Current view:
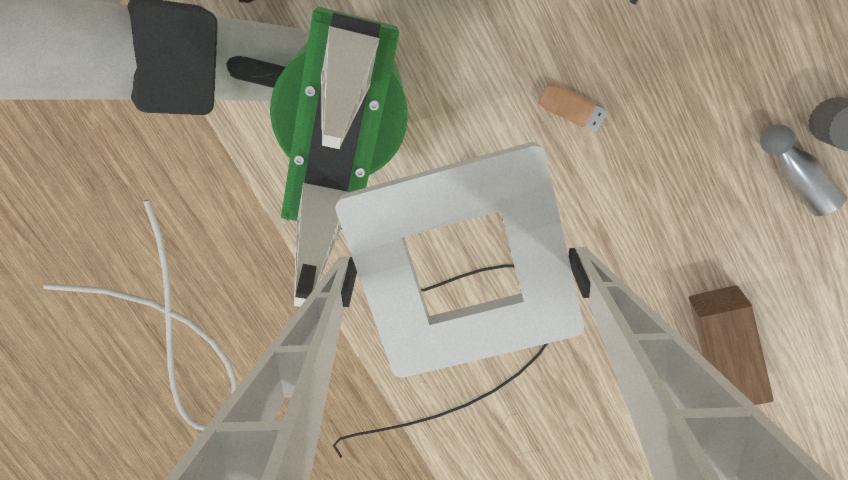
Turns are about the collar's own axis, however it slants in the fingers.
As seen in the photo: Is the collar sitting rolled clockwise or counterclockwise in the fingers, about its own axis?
Counterclockwise
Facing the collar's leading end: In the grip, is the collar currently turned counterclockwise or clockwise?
Clockwise
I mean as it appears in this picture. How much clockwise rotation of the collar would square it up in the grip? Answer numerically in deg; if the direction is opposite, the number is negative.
13
